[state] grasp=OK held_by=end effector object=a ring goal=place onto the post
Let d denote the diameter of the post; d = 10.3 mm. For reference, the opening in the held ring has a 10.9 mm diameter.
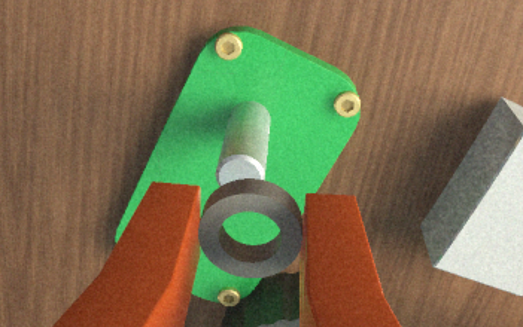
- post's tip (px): (239,177)
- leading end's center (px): (252,220)
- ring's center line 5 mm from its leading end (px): (250,236)
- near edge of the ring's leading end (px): (258,178)
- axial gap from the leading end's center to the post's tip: 19.2 mm
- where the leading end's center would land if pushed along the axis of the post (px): (258,169)

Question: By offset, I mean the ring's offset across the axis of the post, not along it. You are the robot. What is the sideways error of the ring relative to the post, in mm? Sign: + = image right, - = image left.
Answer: +3.5 mm

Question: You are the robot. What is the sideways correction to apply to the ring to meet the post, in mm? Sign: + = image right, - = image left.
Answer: -3.5 mm

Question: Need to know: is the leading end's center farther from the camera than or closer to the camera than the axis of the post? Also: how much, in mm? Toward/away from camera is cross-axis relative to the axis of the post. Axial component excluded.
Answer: closer, 2.7 mm

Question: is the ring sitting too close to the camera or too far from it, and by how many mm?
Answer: too close to the camera, 2.7 mm
